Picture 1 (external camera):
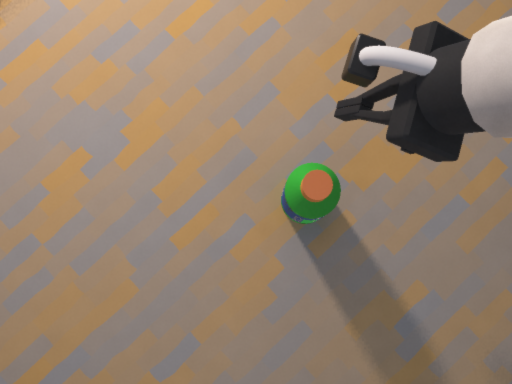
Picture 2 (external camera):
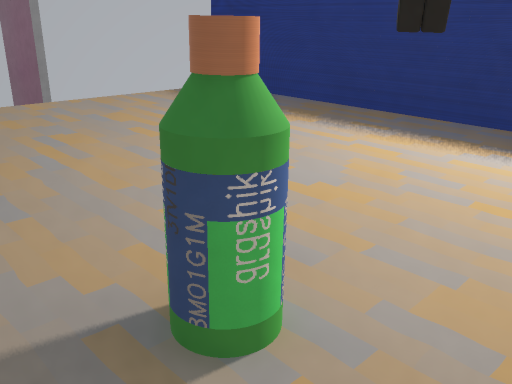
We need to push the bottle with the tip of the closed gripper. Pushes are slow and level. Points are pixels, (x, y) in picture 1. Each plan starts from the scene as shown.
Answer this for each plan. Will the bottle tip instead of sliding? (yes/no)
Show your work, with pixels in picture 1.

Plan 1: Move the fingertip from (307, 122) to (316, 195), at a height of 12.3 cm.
Center of mass: (309, 194)
The push is 12.3 cm up, and the edge of the base is 2.7 cm past the center of mass.
Tipping takes table friction over about 0.2, and most tables have more.
Answer: yes

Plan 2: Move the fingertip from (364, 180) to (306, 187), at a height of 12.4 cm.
Center of mass: (309, 194)
The push is 12.4 cm up, and the edge of the base is 2.7 cm past the center of mass.
Tipping takes table friction over about 0.2, and most tables have more.
Answer: yes

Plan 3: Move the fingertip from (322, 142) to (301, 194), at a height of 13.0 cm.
Center of mass: (309, 194)
The push is 13.0 cm up, and the edge of the base is 2.7 cm past the center of mass.
Tipping takes table friction over about 0.2, and most tables have more.
Answer: yes

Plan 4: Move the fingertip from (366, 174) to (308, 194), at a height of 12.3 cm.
Center of mass: (309, 194)
The push is 12.3 cm up, and the edge of the base is 2.7 cm past the center of mass.
Tipping takes table friction over about 0.2, and most tables have more.
Answer: yes
